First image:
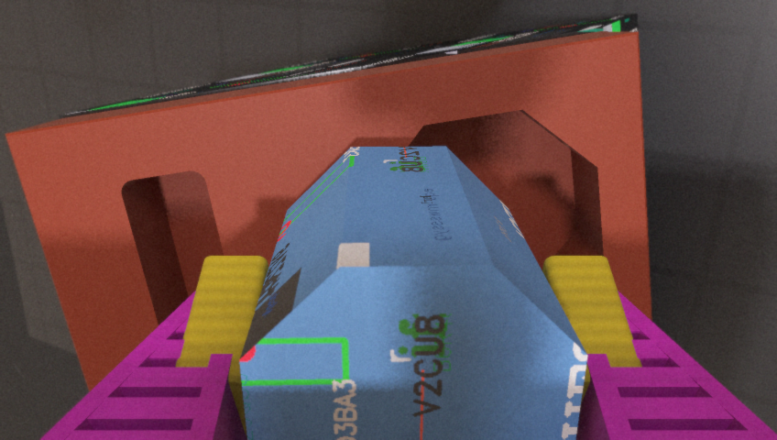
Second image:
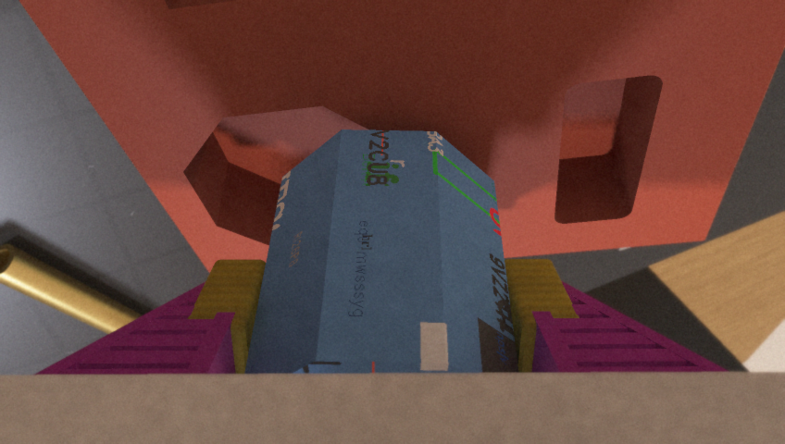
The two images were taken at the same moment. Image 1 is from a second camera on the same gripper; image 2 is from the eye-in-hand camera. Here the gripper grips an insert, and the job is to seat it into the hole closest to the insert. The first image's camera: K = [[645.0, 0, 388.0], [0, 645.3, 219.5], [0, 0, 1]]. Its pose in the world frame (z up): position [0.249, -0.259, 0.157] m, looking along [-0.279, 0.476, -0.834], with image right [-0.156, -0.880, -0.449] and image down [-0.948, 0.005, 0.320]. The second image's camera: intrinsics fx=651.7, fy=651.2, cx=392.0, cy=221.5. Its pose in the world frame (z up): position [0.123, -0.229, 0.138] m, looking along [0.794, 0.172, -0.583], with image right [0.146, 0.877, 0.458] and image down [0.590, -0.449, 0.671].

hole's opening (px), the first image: (486, 230)
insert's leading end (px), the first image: (397, 250)
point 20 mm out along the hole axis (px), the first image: (506, 271)
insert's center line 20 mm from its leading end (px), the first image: (403, 312)
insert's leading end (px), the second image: (388, 209)
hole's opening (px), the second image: (303, 189)
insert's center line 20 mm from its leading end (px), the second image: (385, 300)
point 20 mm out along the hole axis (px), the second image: (295, 281)
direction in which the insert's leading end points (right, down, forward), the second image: [0.02, -0.73, 0.68]
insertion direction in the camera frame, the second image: [-0.01, -0.80, 0.60]
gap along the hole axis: 5.9 mm
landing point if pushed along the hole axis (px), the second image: (387, 184)
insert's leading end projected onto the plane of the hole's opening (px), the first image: (397, 239)
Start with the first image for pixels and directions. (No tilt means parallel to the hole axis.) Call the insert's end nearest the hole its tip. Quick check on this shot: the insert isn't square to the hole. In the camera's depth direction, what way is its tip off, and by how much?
Toward the camera, 6°
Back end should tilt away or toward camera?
toward
